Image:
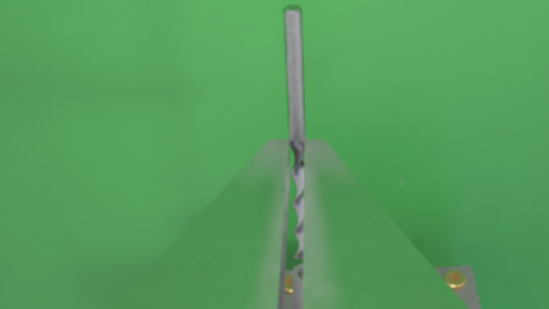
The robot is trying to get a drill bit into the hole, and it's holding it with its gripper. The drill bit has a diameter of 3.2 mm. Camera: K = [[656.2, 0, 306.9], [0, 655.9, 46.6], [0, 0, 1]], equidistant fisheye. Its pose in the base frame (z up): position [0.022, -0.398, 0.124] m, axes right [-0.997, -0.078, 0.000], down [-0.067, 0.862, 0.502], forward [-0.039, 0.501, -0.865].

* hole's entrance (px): (305, 273)
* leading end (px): (301, 256)
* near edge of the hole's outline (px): (305, 279)
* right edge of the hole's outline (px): (312, 273)
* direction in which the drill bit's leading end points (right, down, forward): [0.02, 0.87, 0.50]
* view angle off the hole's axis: 40°
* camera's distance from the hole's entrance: 14.8 cm
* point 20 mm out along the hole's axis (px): (304, 209)
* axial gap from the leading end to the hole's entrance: 6 mm
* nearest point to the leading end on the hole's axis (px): (305, 255)
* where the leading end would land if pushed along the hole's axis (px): (301, 274)
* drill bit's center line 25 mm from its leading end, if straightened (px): (300, 169)
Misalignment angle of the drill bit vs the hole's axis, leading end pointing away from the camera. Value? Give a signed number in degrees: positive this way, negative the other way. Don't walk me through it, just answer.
0
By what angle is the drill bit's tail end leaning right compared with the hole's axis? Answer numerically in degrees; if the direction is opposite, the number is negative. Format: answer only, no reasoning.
-1
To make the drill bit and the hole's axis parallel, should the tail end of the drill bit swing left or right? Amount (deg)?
1° right
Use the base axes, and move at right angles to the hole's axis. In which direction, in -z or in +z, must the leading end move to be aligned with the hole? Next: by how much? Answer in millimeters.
0 mm
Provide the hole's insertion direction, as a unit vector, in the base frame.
[-0.08, 1.00, 0.00]
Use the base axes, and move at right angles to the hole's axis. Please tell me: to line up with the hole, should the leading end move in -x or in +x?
-x
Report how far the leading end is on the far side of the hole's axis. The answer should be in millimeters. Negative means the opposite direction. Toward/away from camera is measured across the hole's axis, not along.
0
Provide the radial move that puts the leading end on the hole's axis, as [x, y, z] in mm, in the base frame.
[-0.7, -0.1, -0.3]
